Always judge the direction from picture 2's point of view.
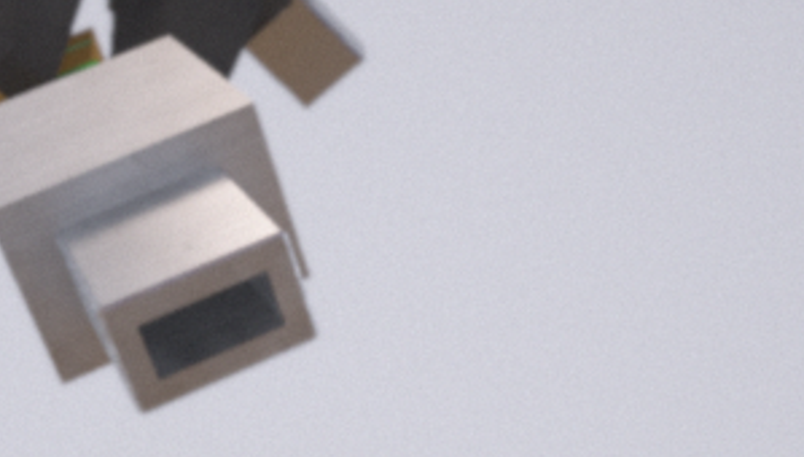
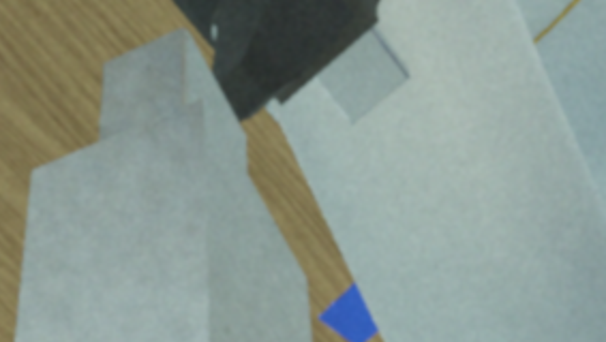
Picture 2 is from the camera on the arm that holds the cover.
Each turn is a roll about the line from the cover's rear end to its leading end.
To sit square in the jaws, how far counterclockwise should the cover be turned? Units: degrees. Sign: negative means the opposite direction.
-27.8
